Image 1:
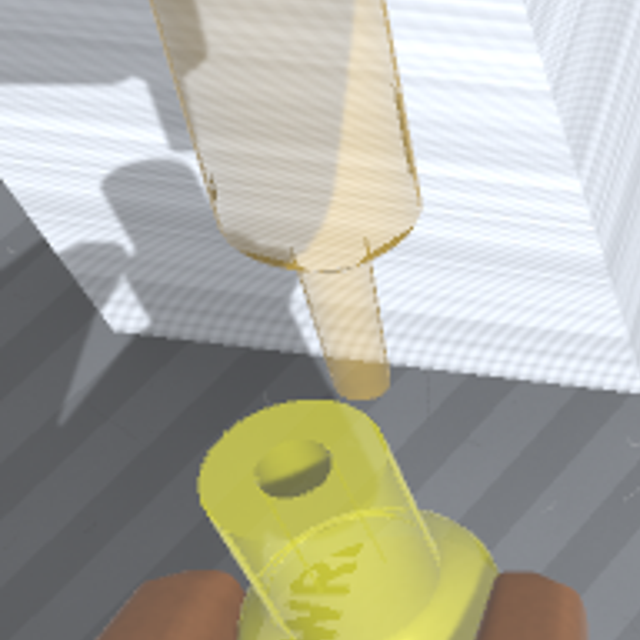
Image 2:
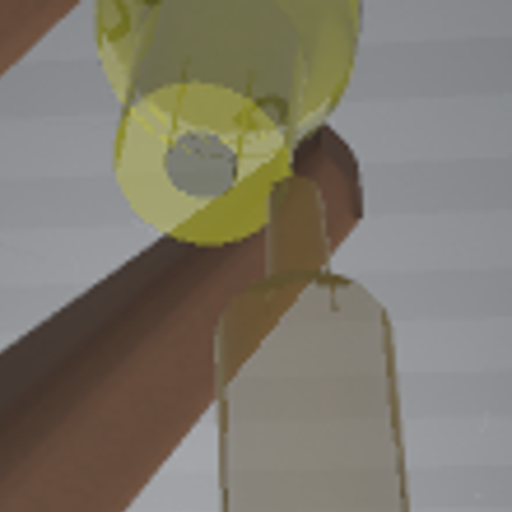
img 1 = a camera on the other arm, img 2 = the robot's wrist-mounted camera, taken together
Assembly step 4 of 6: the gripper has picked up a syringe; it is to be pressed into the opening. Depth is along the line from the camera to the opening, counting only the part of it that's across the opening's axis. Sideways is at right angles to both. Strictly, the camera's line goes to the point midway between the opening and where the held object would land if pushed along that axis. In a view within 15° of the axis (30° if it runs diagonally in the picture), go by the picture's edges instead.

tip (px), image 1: x=362, y=380
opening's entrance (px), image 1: x=293, y=468
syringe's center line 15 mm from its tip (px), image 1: x=312, y=176
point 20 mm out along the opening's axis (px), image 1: x=150, y=207
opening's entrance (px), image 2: x=201, y=165
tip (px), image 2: x=294, y=198
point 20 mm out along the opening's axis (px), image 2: x=164, y=367
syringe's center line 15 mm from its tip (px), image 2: x=305, y=366
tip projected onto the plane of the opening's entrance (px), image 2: x=298, y=172
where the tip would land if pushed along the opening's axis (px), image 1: x=376, y=412

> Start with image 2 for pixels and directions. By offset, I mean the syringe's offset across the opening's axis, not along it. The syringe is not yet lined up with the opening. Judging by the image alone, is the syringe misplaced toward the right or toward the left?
Toward the right

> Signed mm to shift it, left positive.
6 mm

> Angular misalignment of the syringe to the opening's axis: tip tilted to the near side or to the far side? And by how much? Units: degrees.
near side, 3 deg

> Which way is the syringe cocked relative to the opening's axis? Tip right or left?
left

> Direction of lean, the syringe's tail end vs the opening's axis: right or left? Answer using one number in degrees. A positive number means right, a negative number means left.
8
